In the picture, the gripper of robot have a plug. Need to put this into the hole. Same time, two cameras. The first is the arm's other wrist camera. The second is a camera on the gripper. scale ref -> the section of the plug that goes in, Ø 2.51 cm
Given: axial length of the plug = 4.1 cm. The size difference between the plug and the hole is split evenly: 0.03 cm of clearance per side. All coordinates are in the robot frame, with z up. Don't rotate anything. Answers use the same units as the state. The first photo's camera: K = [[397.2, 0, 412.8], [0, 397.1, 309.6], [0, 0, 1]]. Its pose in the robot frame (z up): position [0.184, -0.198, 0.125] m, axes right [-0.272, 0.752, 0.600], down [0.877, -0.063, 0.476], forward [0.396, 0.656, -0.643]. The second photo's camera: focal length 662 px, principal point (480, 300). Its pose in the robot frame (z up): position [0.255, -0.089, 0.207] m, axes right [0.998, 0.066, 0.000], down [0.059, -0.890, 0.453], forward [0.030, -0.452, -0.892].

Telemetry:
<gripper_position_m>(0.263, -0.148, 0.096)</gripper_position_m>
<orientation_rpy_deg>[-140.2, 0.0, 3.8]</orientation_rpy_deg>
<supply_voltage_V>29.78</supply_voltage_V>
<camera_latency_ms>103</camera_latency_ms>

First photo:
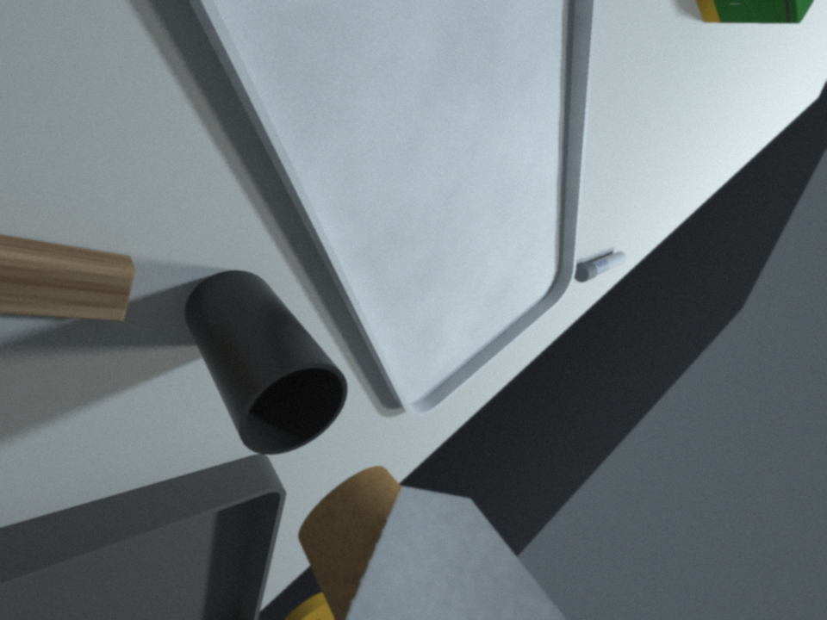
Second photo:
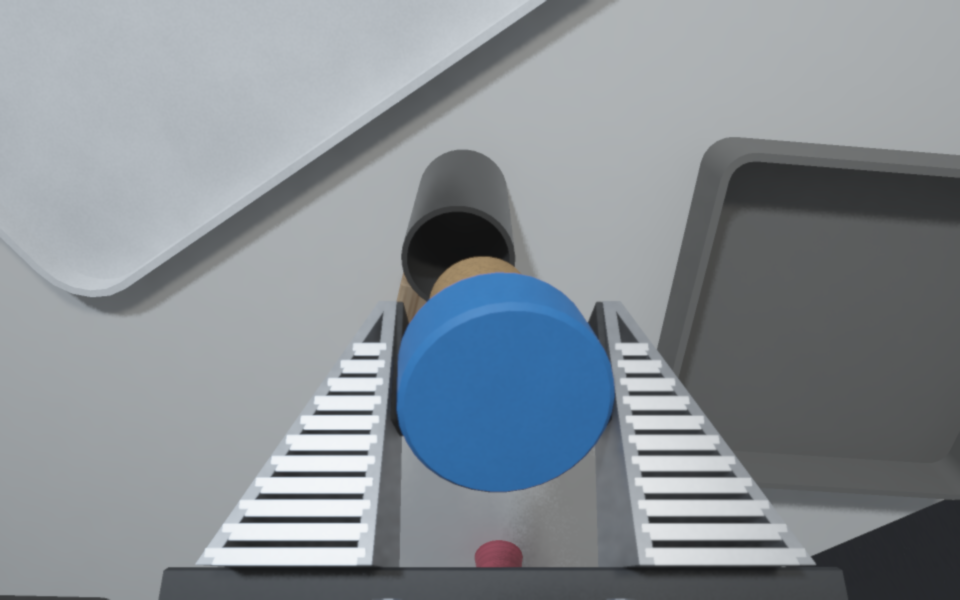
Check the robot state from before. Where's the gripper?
(0.263, -0.148, 0.096)

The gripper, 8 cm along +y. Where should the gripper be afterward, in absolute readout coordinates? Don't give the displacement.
(0.263, -0.068, 0.096)

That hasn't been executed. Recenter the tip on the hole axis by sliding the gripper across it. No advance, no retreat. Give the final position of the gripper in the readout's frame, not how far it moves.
(0.257, -0.149, 0.096)
